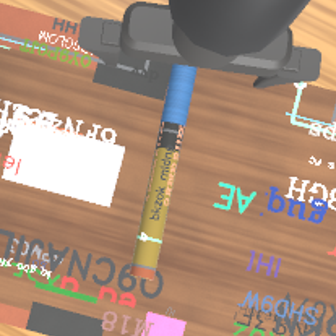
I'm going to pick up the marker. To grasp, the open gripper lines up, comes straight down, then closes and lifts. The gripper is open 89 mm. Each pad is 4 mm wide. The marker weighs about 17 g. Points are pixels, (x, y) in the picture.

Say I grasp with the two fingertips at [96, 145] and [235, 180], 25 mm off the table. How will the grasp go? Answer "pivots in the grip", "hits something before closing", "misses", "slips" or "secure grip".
misses
